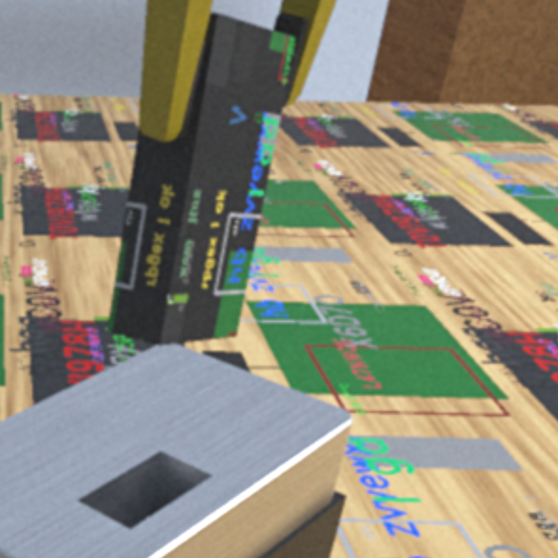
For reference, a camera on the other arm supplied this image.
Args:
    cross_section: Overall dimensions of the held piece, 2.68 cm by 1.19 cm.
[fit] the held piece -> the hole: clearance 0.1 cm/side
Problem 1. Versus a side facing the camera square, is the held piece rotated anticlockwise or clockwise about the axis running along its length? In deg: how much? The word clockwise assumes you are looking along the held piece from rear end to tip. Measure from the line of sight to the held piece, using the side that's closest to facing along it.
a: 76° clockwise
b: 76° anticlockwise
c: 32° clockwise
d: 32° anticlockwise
c
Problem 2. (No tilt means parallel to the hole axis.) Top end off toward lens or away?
away
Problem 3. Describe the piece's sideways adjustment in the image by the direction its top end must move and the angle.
Left, 2°
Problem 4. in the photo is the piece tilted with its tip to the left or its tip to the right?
left
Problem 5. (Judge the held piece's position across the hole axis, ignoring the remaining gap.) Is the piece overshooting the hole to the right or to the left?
right
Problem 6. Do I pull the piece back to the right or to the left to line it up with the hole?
left
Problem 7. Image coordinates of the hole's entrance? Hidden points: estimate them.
(146, 487)
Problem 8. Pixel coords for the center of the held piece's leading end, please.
(173, 334)
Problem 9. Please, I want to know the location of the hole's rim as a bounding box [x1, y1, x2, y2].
[76, 450, 213, 529]
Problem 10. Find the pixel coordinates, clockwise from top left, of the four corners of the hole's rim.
(76, 500), (160, 450), (213, 475), (130, 529)
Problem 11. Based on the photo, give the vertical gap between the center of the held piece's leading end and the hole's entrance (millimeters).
35.4
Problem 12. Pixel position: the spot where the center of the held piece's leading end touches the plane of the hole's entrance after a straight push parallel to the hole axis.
(151, 488)
